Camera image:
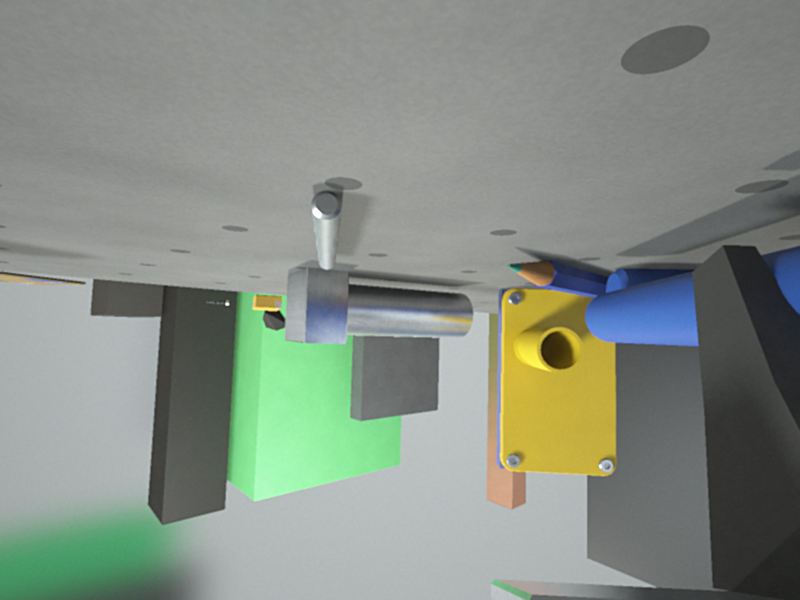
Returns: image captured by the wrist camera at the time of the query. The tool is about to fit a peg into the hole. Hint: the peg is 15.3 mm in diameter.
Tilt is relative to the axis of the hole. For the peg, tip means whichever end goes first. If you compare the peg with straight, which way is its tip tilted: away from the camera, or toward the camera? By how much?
Away from the camera, 3 degrees
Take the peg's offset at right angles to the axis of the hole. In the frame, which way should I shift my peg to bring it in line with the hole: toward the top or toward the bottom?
bottom
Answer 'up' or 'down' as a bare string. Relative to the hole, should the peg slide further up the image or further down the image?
down
